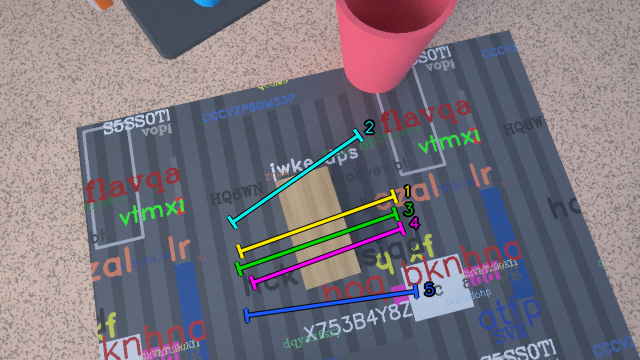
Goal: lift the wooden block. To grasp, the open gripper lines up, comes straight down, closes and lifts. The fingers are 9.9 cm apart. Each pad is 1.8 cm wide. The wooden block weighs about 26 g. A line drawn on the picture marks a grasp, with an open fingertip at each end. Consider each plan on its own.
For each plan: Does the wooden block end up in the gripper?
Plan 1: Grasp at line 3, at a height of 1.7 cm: Yes.
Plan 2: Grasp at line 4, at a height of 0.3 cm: Yes.
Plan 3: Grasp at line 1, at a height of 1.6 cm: Yes.
